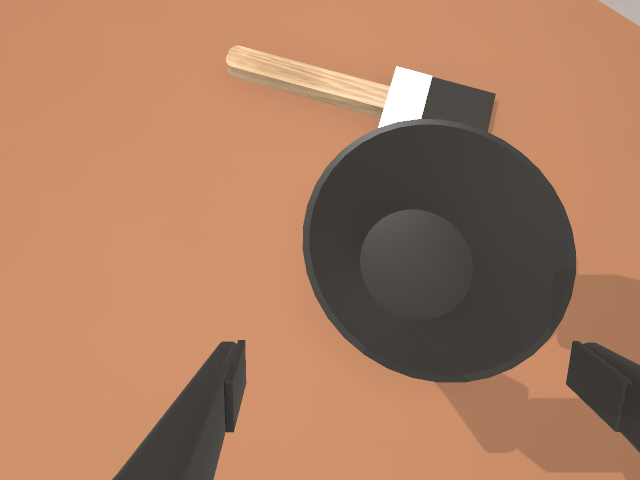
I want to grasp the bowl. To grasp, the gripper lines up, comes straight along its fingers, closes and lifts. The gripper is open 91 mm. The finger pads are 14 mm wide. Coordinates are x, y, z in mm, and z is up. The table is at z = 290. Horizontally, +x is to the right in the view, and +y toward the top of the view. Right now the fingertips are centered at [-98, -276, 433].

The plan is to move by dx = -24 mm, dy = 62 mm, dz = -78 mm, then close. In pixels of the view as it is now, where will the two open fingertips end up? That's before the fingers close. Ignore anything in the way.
[223, 233] and [409, 235]

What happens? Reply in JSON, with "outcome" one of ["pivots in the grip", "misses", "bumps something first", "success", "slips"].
{"outcome": "misses"}

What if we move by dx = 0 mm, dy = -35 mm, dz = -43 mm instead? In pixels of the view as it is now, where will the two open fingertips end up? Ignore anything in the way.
[257, 469] and [515, 468]

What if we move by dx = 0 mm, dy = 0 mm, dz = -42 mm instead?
[261, 364] and [504, 365]

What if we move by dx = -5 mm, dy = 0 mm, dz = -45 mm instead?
[249, 364] and [490, 365]

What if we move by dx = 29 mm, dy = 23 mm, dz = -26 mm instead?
[341, 296] and [596, 298]

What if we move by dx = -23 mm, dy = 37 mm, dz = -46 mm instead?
[207, 267] and [433, 269]

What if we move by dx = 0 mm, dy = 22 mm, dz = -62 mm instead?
[267, 312] and [478, 313]

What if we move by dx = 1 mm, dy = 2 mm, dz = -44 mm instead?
[264, 358] and [504, 359]

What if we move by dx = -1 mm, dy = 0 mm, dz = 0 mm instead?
[242, 361] and [564, 362]
